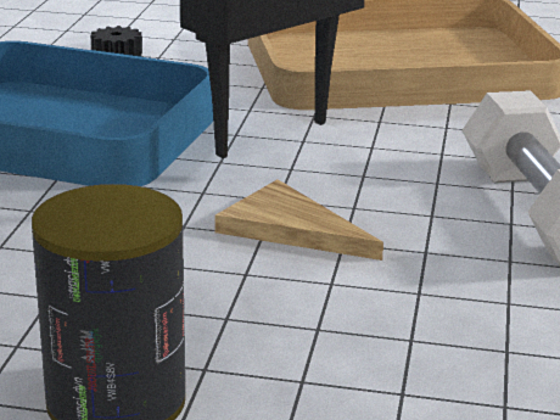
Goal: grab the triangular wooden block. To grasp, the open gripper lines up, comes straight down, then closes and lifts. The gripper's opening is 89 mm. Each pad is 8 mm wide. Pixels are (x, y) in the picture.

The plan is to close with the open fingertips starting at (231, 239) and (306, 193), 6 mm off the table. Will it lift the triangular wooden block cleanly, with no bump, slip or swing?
Yes
